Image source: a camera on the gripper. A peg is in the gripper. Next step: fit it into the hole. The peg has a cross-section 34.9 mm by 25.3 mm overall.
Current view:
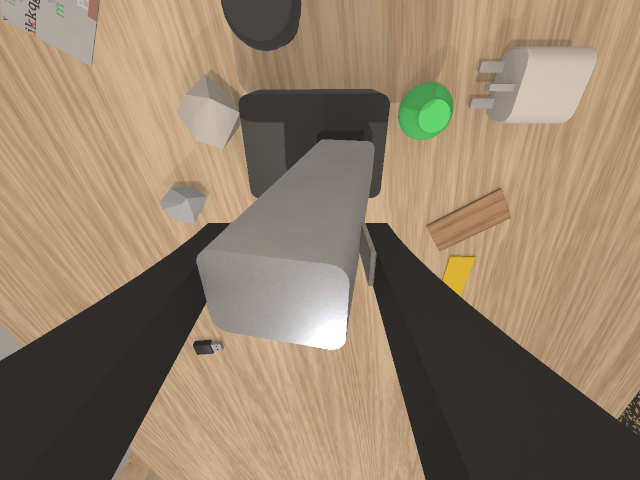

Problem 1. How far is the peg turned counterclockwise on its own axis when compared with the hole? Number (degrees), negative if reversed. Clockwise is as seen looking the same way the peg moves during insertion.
-0.4

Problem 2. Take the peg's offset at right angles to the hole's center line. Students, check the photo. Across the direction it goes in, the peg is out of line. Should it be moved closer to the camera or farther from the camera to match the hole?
Closer

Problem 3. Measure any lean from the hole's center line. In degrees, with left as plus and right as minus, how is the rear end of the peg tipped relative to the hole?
+10.6°

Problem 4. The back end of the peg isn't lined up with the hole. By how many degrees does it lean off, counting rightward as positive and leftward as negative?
-10.6°

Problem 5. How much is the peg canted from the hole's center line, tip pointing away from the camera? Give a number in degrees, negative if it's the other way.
5.2
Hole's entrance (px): (343, 151)
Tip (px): (344, 161)
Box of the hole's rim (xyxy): [316, 130, 372, 171]
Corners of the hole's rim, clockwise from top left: (316, 130), (372, 130), (369, 171), (316, 171)
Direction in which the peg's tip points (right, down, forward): [0.20, -0.48, 0.85]
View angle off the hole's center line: 14.9°
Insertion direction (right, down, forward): [0.00, -0.52, 0.85]

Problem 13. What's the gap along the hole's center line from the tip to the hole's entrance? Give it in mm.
Hard to tell when looking along the axis: about 13 to 34 mm. A side view would settle it.
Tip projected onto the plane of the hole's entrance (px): (342, 154)
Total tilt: 11.8°
